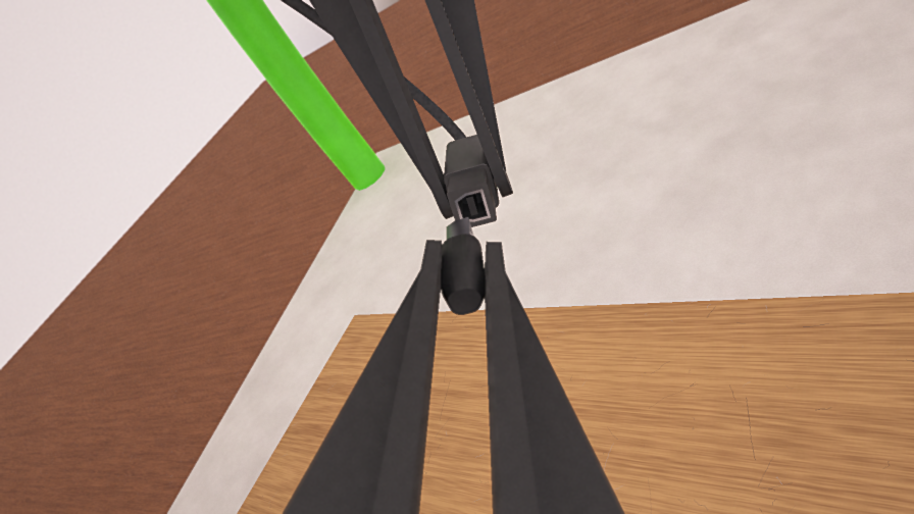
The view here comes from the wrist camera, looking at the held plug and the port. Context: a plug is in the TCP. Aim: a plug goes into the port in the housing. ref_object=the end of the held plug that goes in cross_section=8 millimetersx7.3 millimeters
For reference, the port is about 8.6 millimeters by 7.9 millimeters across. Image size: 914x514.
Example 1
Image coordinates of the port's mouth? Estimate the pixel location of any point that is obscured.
(472, 207)

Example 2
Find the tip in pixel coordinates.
(460, 231)

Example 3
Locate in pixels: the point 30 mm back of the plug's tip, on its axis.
(463, 282)

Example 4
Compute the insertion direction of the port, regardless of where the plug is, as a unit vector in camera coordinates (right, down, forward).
[0.01, -0.48, 0.88]

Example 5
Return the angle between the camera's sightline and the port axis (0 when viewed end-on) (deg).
23.9°

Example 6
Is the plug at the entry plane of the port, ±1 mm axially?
No

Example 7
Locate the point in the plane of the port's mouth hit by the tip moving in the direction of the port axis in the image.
(460, 214)

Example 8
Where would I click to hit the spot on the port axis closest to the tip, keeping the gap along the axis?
(472, 223)

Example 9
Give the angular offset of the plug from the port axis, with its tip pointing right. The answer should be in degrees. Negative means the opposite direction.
-1.9

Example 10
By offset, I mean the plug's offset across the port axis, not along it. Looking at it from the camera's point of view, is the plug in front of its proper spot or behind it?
behind

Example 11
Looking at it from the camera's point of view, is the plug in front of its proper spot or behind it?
behind
